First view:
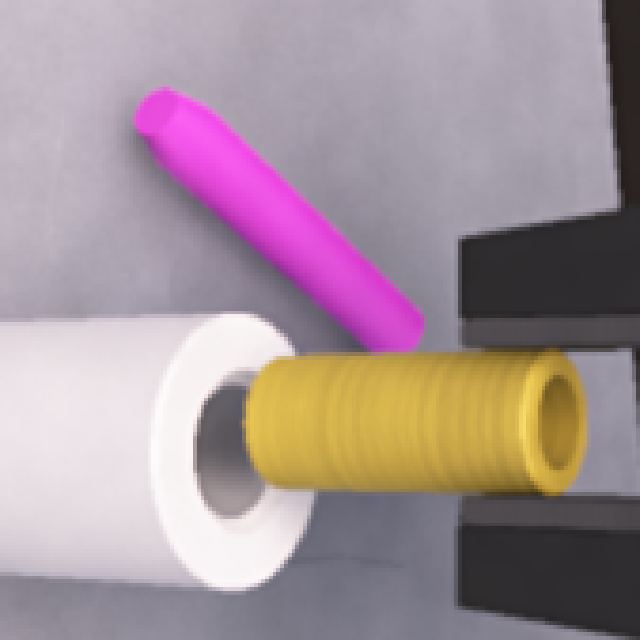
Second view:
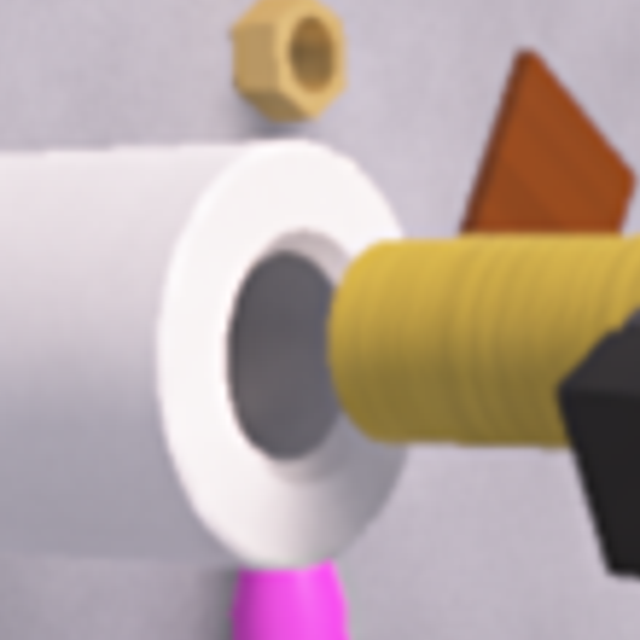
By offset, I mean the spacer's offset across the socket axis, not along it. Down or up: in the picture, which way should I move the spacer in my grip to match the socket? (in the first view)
down
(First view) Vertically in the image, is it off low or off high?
High
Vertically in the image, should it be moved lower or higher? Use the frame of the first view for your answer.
Lower
